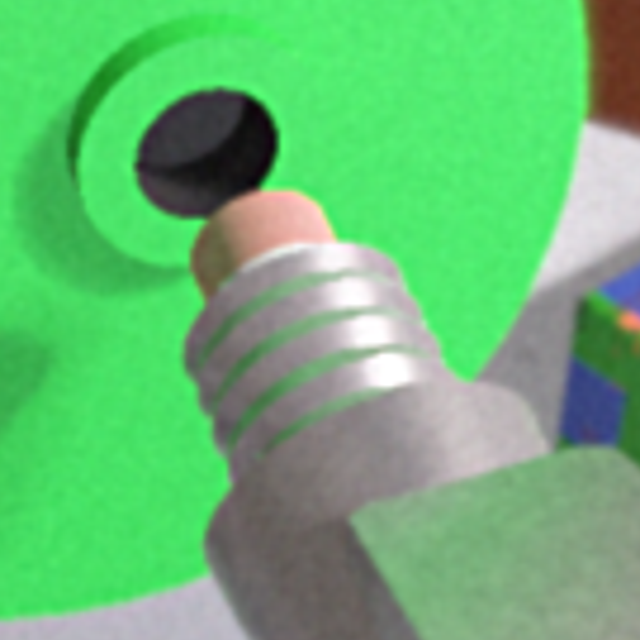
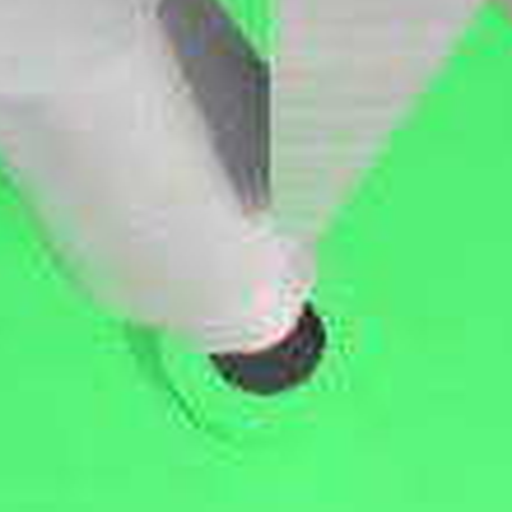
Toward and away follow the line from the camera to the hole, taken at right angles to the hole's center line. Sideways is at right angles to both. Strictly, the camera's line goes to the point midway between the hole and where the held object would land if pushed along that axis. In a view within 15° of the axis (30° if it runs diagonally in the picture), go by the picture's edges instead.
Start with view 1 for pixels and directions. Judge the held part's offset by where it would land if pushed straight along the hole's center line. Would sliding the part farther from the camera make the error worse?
Yes

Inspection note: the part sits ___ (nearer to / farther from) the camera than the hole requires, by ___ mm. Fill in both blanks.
Farther from, 1.4 mm

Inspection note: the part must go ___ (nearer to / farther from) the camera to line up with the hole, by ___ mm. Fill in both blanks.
Nearer to, 1.4 mm

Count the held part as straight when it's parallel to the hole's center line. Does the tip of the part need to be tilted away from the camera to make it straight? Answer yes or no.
yes

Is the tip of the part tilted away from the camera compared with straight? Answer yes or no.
no

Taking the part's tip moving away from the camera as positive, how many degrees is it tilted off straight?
-12°
